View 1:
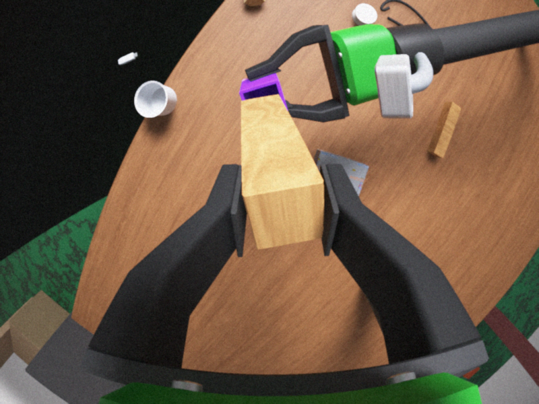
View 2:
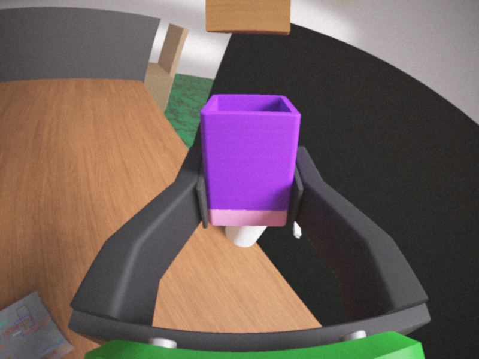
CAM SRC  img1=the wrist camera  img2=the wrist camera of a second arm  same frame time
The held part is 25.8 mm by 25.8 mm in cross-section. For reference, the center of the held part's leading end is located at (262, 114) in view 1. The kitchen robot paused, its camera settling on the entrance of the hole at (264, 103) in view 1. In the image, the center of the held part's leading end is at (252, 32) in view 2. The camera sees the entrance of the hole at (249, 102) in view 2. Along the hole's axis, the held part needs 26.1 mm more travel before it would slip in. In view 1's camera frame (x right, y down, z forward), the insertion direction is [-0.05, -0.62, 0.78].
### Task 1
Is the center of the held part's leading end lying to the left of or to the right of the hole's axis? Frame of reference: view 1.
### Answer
Left
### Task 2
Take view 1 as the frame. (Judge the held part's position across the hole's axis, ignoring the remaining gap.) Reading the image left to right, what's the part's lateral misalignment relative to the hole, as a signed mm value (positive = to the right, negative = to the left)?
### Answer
-2.0 mm
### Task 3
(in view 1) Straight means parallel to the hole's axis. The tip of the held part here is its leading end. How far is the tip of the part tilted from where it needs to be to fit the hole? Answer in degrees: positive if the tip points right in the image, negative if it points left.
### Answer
-3°
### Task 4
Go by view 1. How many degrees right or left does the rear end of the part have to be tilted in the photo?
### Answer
3° left.
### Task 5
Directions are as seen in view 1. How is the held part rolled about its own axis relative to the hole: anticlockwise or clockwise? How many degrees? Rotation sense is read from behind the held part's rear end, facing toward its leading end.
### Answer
Clockwise, 8°
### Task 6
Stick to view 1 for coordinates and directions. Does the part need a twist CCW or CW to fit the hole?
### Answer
It needs an 8° twist CCW.
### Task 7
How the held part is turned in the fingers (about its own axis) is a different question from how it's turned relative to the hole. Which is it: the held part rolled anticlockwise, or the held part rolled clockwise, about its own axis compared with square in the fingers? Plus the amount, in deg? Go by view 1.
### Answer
Anticlockwise, 8°
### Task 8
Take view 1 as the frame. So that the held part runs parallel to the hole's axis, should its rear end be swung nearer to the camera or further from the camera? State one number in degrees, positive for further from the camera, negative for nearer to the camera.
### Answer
1
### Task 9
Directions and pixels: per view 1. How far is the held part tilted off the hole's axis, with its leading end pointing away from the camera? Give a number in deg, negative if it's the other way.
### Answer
1
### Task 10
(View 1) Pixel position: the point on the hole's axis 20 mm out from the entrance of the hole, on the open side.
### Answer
(265, 111)
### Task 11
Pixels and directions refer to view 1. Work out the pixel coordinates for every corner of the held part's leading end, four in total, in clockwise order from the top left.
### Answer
(241, 101), (277, 95), (282, 127), (248, 133)
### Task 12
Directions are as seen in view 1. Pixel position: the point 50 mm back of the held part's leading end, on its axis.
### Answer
(269, 144)
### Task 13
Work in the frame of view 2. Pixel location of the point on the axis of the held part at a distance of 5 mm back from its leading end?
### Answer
(252, 19)
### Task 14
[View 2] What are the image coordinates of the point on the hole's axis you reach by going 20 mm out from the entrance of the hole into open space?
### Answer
(250, 48)
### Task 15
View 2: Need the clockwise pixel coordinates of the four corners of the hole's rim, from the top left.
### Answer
(217, 95), (280, 96), (292, 112), (208, 111)
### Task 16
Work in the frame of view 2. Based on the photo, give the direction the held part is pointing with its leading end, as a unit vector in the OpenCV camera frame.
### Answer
[-0.01, 0.82, 0.57]
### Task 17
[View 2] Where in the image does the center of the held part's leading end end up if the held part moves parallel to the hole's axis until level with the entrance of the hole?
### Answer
(251, 101)
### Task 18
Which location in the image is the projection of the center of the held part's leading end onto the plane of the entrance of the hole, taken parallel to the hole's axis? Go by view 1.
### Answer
(262, 103)
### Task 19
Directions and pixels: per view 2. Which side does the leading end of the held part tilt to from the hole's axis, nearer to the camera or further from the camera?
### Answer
Further
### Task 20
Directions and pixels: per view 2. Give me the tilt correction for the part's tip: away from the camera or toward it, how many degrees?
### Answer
Toward the camera, 3°
